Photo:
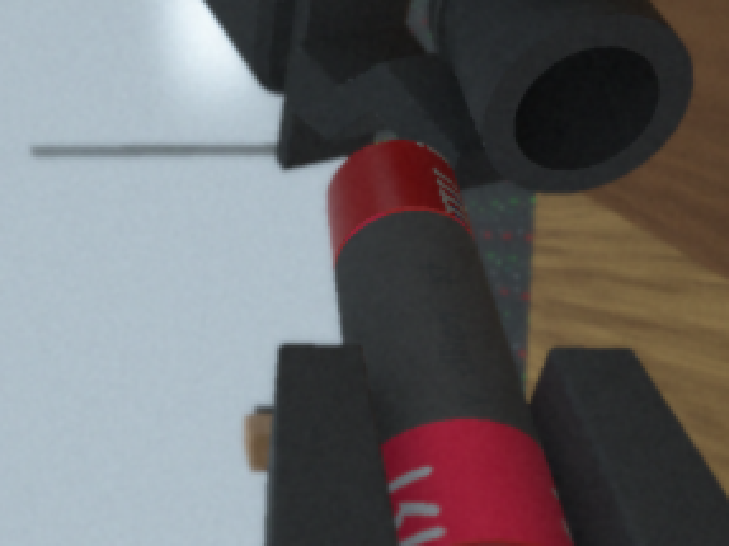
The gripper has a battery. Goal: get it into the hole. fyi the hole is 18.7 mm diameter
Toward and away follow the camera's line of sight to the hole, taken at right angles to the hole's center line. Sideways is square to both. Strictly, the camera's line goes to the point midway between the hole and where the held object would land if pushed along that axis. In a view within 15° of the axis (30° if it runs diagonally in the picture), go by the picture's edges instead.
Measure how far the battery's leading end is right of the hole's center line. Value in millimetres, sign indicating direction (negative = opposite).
-27

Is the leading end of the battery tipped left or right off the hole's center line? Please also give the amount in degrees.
0 degrees

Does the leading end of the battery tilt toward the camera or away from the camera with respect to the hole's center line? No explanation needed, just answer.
Away

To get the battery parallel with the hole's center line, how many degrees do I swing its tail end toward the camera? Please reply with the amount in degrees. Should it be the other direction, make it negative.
-3

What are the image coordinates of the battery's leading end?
(389, 195)

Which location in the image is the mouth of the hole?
(585, 112)

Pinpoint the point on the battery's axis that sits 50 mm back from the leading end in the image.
(448, 469)

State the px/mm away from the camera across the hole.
6.0

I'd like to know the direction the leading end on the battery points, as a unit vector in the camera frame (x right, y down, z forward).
[0.04, -0.69, 0.72]

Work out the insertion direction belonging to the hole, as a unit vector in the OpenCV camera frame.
[0.02, -0.72, 0.69]

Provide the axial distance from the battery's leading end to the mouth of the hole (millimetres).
3 mm

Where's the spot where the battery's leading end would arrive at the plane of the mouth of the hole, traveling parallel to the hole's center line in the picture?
(386, 182)

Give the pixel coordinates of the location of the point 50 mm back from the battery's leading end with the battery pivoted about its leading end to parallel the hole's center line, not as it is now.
(456, 483)
